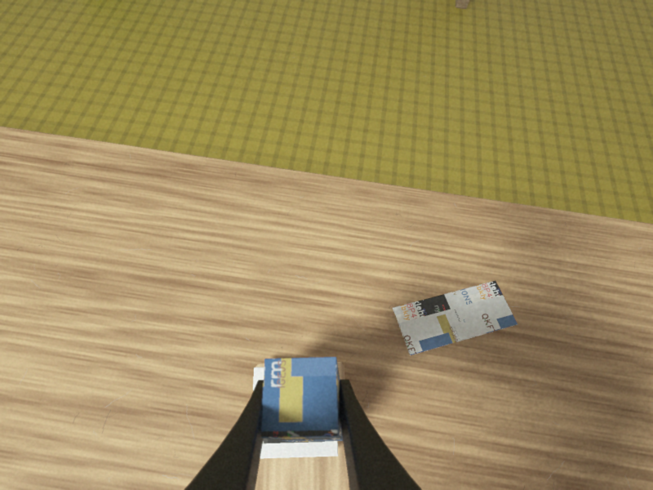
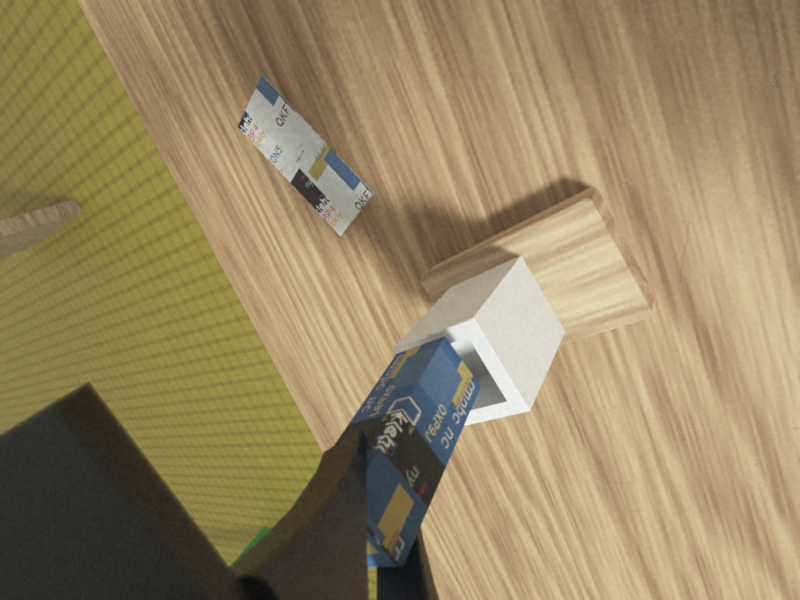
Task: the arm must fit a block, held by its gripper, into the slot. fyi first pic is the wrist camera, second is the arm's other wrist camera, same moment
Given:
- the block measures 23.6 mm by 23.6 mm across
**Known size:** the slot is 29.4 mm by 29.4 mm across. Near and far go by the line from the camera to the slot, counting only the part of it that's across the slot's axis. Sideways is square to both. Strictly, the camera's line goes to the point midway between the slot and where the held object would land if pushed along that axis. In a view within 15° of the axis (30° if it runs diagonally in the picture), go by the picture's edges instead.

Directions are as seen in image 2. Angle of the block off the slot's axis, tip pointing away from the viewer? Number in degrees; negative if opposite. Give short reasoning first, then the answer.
Tip at (437, 369)
50 mm back along its center line: (378, 476)
If it were straight, that would be at (367, 462)
The difference has a component of 4.1 px away from the viewer
At about 2.02 px/mm, that's 4.1 / 2.02 = 2.0 mm
Its tail end leans asin(2.0 / 50) = 2° that way, so its tip points toward the viewer
=> -2

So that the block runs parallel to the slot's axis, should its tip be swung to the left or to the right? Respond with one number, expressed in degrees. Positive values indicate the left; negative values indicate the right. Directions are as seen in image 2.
-6

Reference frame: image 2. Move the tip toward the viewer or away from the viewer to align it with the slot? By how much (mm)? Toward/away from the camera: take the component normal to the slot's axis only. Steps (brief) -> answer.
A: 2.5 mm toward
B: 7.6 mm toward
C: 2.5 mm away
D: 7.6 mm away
Tip at (437, 369), slot at (457, 379)
Gap along the axis ≈ 10.5 mm
Pushed straight in, it lands at (449, 354)
Its miss has a component of 14.8 px toward the viewer
Scale that way ≈ 1.94 px/mm
Offset = 14.8 / 1.94 = 7.6 mm
=> D
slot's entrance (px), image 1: (294, 409)
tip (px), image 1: (316, 413)
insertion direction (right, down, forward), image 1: [-0.05, 0.46, 0.89]
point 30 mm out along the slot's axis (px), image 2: (424, 427)
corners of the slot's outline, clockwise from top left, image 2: (410, 358), (468, 337), (507, 401), (447, 416)
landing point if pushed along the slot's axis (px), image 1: (316, 415)

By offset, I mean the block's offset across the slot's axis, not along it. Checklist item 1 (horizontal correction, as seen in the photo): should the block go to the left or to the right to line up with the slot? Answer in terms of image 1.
Left

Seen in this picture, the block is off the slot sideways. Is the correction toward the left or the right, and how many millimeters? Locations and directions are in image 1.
Toward the left, 10.7 mm
